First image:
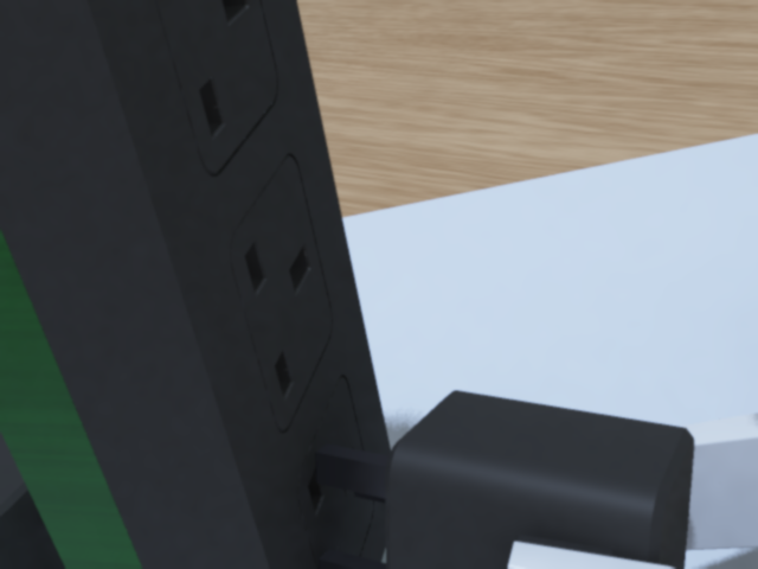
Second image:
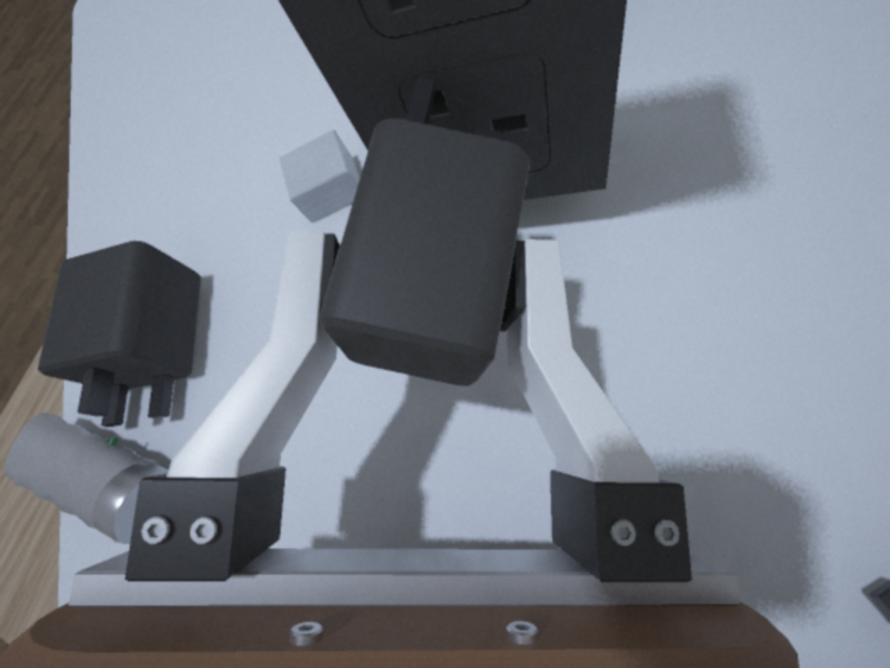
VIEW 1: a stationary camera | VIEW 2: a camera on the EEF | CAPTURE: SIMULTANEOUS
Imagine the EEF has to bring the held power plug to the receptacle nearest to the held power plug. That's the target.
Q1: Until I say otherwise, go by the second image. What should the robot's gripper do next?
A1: Swing the held power plug's back end 10° right and 3° to the near side, pivoting on its tip. Turn it 18° counterclockwise, as seen from its back end. Shift the held power plug 5 mm right and 4 mm to the far side. Then guide it straight in.
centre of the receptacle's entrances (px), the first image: (340, 497)
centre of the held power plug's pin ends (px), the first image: (344, 494)
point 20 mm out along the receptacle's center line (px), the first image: (435, 502)
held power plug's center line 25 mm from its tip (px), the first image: (463, 521)
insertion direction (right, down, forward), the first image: [-0.96, 0.01, 0.28]
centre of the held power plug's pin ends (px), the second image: (461, 127)
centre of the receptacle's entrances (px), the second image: (481, 129)
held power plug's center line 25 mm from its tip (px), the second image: (442, 212)
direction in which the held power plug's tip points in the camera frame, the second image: [0.20, -0.94, 0.26]
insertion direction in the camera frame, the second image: [0.03, -0.94, 0.33]
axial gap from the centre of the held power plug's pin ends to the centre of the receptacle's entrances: 3 mm
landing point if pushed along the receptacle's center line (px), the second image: (462, 118)
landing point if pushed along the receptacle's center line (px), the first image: (329, 493)
